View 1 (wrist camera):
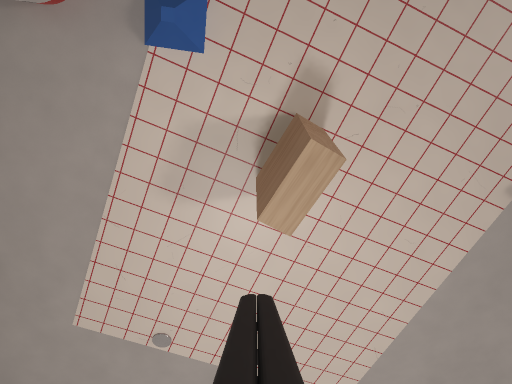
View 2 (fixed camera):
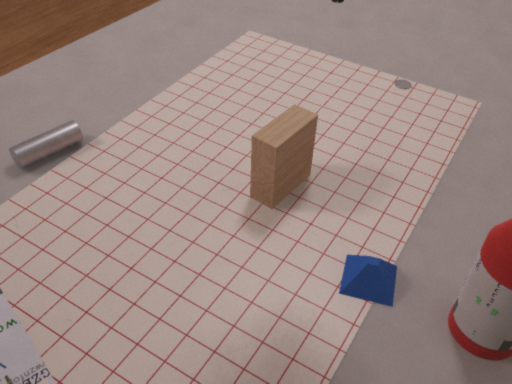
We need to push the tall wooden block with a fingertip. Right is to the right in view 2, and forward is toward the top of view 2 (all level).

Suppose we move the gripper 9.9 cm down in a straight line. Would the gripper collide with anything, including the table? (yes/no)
no
